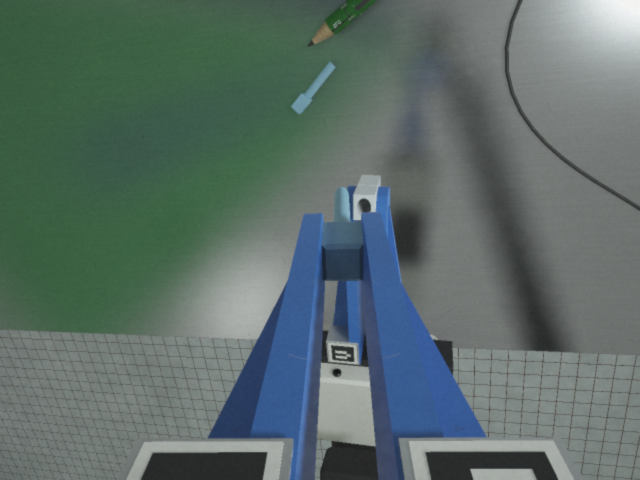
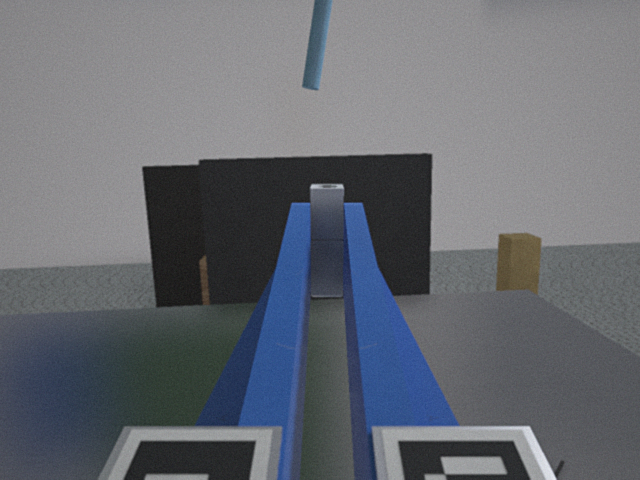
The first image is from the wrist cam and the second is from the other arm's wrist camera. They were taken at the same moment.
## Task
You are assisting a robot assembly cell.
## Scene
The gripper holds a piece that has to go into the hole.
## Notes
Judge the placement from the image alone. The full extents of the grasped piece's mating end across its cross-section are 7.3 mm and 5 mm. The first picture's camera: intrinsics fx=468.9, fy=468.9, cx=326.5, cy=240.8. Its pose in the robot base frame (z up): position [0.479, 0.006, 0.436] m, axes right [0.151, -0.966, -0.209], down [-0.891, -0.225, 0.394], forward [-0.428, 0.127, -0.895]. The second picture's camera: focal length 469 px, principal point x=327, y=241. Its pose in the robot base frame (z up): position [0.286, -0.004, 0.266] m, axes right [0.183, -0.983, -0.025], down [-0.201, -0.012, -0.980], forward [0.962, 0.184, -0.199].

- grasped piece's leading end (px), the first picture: x=341, y=196
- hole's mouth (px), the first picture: x=364, y=207
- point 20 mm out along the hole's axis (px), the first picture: x=357, y=225
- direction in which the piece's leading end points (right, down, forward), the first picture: [0.02, -0.40, 0.92]
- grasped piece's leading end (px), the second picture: x=310, y=88
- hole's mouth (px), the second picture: x=327, y=186
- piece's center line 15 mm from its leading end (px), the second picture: x=318, y=33
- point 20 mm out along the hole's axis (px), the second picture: x=327, y=109
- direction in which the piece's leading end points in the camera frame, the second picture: [-0.16, 0.97, 0.20]
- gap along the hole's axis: 2.69 cm
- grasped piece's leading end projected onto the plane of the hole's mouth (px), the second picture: x=311, y=182
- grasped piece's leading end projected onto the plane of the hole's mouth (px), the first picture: x=352, y=175
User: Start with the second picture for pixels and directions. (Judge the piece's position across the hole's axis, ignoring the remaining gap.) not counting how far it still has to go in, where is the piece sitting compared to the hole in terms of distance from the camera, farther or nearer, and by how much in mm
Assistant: farther, 13.5 mm
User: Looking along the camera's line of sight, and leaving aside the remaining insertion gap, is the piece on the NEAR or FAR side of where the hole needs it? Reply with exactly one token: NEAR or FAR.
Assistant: FAR
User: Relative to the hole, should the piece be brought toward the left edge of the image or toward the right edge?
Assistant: It should be brought toward the right edge.
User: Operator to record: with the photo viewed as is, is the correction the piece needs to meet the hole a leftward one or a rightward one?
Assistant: Rightward
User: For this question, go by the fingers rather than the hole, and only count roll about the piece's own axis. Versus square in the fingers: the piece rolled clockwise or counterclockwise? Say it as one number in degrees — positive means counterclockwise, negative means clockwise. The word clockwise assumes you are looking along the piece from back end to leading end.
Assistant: 0
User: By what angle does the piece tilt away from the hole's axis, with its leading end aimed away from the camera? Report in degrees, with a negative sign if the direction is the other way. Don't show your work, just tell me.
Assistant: 0
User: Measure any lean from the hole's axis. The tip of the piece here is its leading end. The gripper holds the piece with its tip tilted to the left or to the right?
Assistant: The tip is tilted to the left.
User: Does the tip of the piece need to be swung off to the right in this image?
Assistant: Yes.
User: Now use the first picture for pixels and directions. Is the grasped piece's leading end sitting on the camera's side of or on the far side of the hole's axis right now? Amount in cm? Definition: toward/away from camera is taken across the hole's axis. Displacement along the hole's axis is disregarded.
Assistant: 1.07 cm to the camera's side
